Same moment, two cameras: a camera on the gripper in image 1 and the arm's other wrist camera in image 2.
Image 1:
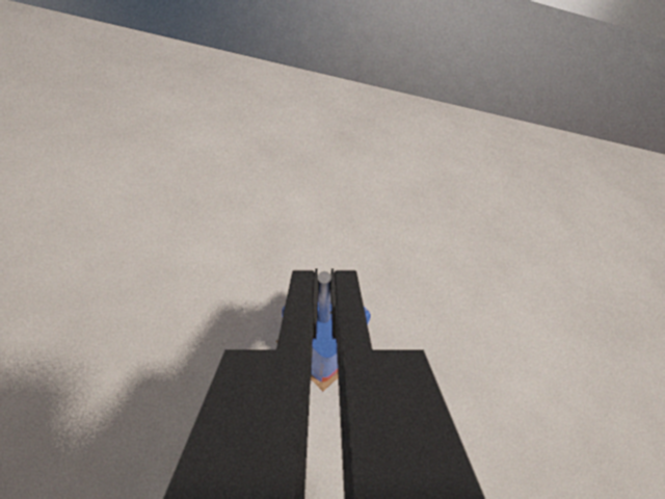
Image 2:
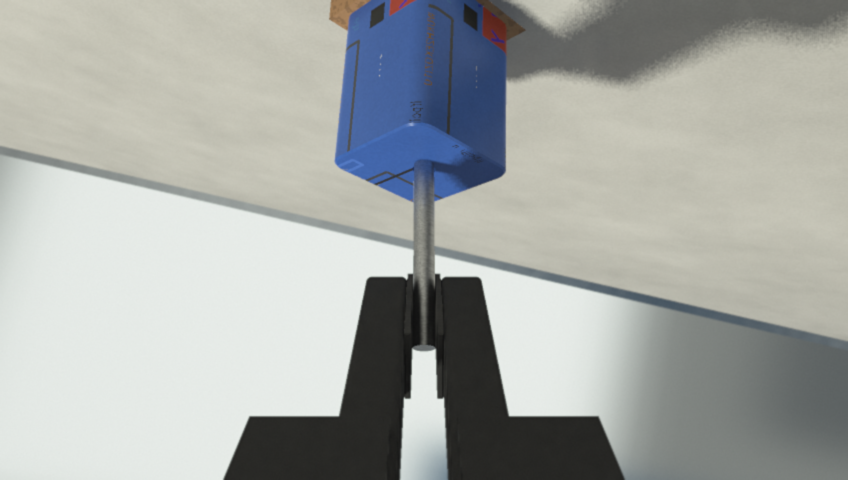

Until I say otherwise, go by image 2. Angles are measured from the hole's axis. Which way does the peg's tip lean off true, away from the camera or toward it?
Away
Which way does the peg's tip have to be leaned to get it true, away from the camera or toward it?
Toward
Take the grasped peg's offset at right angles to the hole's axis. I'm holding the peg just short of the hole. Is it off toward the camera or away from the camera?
It's off toward the camera.
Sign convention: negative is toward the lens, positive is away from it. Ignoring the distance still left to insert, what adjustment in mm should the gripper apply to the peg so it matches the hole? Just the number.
3
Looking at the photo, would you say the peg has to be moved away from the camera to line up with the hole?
Yes
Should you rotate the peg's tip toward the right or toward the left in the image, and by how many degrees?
Toward the right, 2°
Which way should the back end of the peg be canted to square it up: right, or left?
It should be canted left.
